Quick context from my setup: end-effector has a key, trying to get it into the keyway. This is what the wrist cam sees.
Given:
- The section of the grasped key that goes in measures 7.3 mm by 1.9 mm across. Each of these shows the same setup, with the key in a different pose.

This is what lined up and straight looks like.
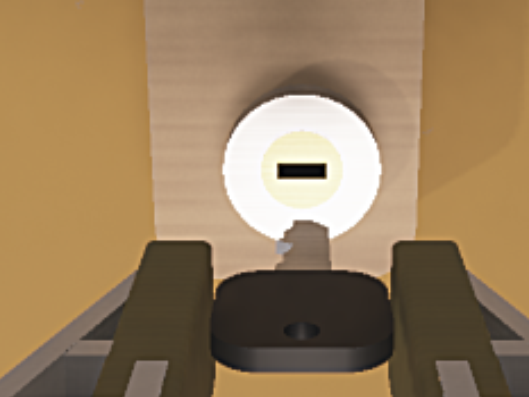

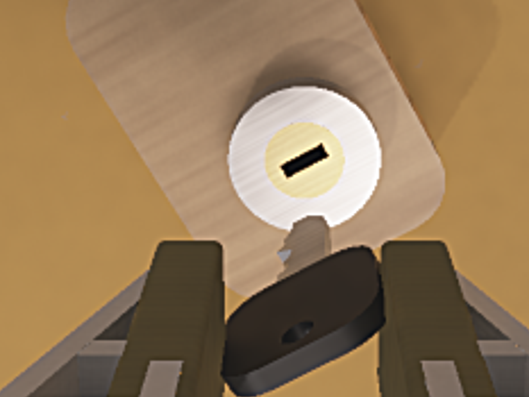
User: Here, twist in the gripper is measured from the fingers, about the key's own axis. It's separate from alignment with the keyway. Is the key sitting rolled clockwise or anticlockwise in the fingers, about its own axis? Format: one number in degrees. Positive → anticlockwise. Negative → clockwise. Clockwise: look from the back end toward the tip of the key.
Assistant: 29

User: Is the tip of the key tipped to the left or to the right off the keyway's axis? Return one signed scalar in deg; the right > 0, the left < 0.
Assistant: 0

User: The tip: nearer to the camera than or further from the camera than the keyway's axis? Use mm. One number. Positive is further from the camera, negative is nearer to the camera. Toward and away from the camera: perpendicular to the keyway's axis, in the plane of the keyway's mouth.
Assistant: 0.1

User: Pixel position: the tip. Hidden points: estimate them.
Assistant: (303, 225)

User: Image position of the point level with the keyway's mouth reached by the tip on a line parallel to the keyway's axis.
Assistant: (302, 161)

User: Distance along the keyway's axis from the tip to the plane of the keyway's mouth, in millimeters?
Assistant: 28.6 mm

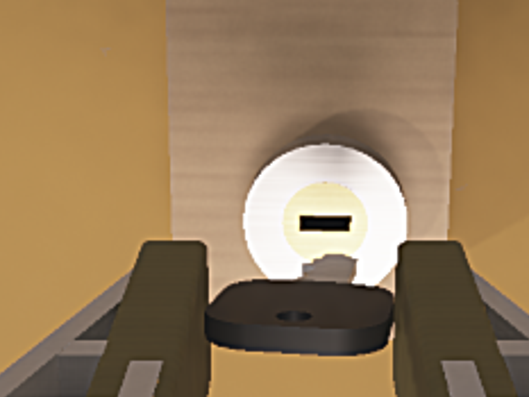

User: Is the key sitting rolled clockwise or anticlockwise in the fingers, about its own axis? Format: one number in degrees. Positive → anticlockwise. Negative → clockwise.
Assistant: -1

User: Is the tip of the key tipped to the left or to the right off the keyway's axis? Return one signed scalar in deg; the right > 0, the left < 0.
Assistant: 6

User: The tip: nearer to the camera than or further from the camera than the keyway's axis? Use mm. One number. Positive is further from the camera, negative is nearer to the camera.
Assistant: 0.3

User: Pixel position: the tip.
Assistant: (334, 259)

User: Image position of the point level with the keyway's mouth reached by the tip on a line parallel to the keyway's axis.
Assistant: (336, 226)

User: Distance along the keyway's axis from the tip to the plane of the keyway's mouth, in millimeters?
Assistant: 15.2 mm

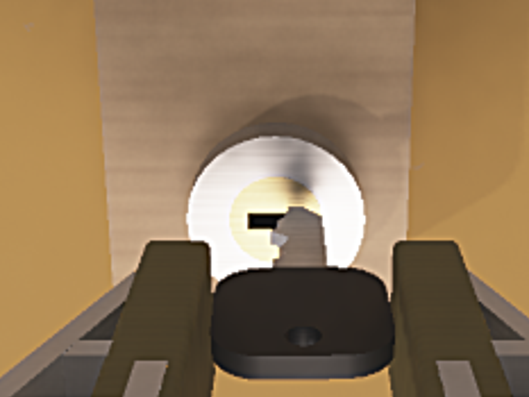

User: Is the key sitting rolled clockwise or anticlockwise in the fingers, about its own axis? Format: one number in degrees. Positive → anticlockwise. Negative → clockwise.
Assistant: 0

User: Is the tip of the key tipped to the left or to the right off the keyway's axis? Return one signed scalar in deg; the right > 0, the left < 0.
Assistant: -1

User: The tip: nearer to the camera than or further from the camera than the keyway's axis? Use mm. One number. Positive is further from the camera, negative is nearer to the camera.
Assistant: -2.4

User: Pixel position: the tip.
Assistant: (295, 213)

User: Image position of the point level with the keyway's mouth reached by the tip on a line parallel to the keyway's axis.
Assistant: (295, 205)

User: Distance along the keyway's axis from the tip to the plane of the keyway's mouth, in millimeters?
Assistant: 2.9 mm

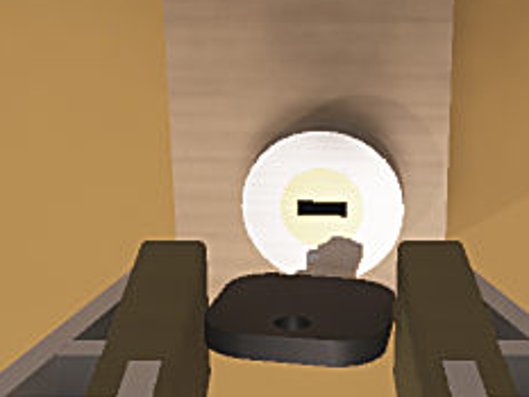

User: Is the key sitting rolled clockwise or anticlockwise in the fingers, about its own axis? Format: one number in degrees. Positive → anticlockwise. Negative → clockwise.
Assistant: -1

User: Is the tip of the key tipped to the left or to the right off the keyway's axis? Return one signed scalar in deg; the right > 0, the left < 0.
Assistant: 5

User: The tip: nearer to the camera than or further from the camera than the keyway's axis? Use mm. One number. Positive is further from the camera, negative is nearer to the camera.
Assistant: -2.4

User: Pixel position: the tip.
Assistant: (340, 242)

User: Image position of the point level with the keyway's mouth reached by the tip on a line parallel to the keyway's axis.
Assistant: (348, 199)

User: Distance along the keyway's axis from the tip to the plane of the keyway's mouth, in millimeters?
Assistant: 17.2 mm

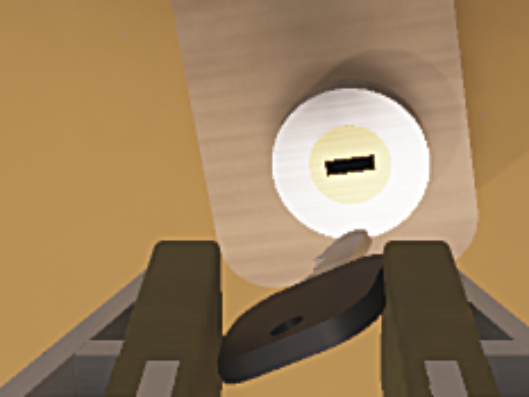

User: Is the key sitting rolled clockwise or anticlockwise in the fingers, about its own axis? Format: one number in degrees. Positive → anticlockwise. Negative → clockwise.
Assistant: 27

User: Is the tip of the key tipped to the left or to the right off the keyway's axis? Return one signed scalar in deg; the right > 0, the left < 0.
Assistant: 9

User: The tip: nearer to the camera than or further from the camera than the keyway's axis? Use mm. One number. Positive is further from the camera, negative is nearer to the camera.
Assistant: 3.3

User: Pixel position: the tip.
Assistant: (350, 238)

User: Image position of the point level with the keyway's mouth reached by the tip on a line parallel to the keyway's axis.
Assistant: (355, 185)

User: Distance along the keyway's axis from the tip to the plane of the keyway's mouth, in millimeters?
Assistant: 23.8 mm

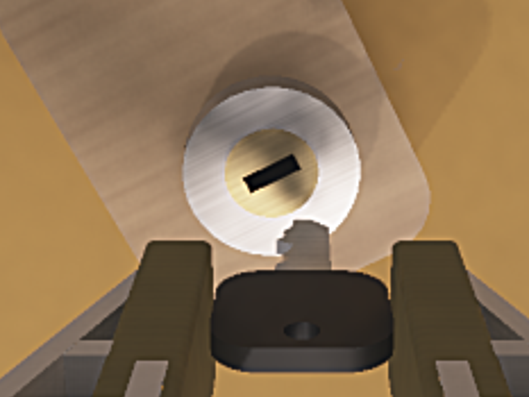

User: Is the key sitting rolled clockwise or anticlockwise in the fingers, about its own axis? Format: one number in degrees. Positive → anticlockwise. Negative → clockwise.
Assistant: 0

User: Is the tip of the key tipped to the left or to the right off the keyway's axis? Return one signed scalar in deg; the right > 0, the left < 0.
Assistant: 3

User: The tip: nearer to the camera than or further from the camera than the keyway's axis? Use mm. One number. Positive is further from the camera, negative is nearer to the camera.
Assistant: 6.4

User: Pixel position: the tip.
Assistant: (301, 225)

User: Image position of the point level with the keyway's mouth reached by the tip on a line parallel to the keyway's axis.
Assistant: (300, 212)

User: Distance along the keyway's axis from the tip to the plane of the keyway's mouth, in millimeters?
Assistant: 4.7 mm
